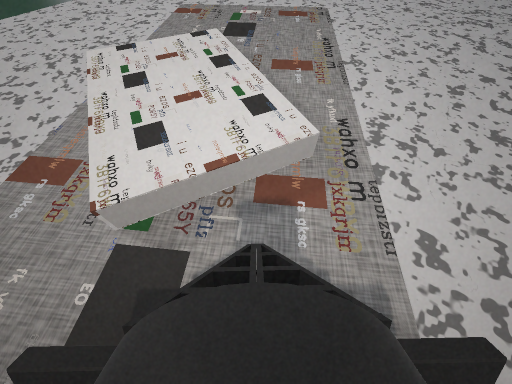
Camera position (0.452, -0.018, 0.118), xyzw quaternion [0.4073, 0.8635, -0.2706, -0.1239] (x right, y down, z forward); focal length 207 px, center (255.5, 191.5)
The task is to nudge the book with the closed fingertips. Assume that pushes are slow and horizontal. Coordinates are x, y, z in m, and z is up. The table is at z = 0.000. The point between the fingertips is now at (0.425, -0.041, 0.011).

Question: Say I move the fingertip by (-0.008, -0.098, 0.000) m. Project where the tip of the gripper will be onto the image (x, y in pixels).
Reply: (157, 157)

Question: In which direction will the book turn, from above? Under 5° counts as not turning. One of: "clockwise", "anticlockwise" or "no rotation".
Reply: clockwise

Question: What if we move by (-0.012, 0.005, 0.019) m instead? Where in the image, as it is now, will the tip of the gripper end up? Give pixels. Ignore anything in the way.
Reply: (280, 225)
